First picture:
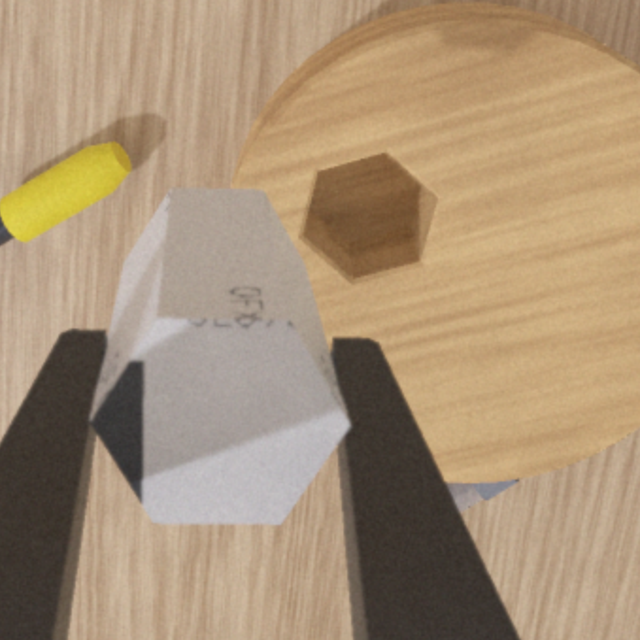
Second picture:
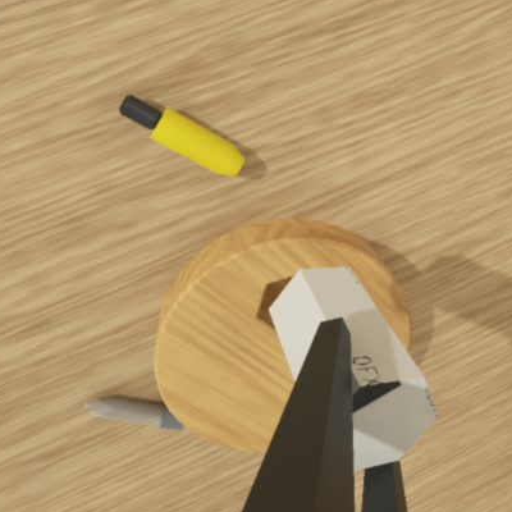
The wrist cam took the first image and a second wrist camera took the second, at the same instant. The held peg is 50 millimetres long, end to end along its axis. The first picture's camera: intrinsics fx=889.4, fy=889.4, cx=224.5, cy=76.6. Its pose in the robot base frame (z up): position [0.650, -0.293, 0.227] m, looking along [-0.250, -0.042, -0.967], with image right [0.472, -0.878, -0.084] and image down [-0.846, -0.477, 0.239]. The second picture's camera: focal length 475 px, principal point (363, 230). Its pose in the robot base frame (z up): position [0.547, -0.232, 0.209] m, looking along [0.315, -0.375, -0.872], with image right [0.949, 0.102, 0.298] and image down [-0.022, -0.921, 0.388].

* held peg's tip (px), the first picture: (215, 263)
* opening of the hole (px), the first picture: (369, 218)
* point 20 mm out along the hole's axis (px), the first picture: (376, 254)
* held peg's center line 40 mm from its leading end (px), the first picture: (219, 381)
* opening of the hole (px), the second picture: (294, 306)
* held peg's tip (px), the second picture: (318, 305)
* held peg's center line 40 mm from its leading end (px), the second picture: (365, 396)
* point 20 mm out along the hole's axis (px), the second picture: (302, 331)
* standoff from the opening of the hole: 56 mm
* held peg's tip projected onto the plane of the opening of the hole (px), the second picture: (290, 236)
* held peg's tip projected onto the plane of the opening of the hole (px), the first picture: (237, 161)
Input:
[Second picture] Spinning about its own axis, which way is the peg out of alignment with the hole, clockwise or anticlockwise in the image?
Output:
It's out clockwise.
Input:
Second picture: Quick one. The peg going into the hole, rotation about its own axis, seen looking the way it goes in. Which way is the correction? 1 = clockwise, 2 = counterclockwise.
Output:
2
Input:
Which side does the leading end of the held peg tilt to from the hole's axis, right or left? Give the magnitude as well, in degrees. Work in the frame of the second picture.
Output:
left, 3°
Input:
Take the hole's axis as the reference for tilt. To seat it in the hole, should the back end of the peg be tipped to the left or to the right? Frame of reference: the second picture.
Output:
left
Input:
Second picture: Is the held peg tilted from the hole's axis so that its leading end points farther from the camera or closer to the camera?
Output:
closer
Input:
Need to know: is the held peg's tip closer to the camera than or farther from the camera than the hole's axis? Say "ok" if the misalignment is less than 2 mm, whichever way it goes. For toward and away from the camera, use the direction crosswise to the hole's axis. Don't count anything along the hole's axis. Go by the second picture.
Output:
closer
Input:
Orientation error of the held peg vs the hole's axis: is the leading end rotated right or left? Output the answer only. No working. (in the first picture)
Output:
left
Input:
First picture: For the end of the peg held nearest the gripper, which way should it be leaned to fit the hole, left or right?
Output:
left
